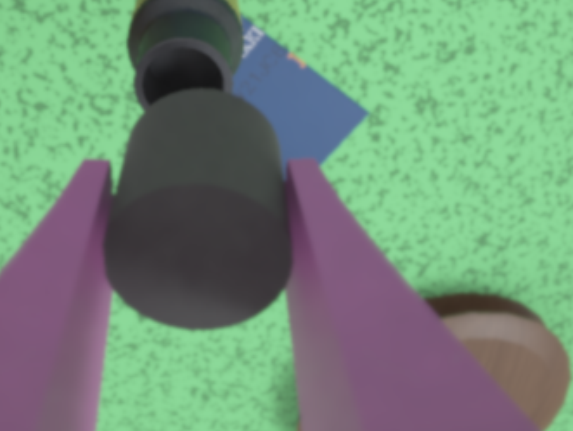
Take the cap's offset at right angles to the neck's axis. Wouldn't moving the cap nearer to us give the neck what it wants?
Yes
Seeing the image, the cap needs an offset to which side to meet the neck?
The left
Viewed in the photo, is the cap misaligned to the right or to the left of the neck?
Right
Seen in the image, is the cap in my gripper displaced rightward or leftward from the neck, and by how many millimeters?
Rightward, 3.3 mm
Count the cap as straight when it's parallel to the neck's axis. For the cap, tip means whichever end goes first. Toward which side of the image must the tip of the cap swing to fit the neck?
Left
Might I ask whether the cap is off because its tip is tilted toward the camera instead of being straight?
Yes
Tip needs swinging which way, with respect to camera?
Away from the camera.
